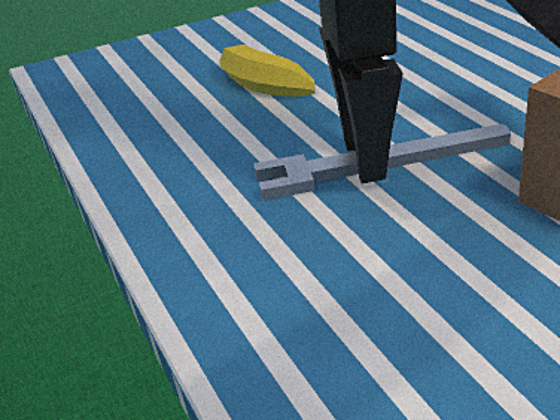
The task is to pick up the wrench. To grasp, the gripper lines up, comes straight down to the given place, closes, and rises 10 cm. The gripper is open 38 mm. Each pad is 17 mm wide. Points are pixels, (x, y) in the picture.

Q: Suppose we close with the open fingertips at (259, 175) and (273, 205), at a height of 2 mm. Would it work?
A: No
